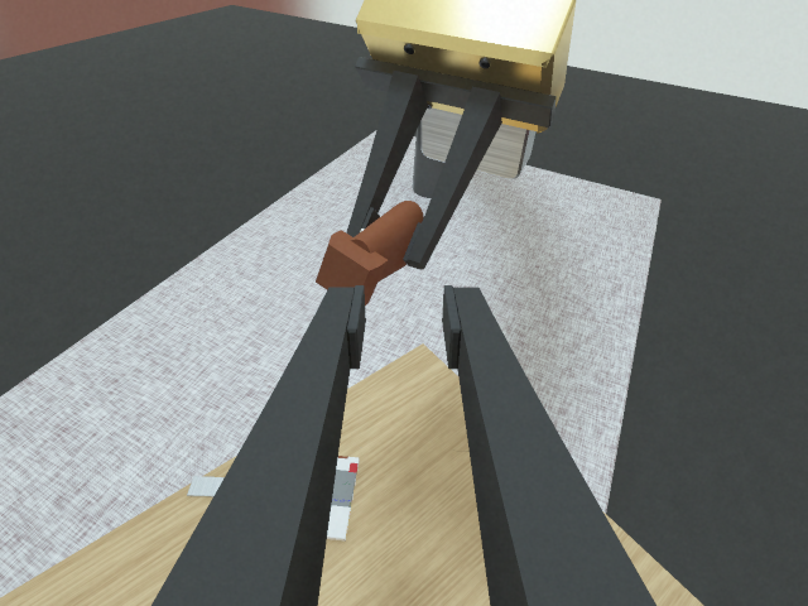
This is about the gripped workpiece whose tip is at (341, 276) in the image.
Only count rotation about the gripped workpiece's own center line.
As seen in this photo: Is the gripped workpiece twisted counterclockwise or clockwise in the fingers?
clockwise

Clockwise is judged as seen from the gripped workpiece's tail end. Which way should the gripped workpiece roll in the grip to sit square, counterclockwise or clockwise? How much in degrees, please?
15 degrees clockwise
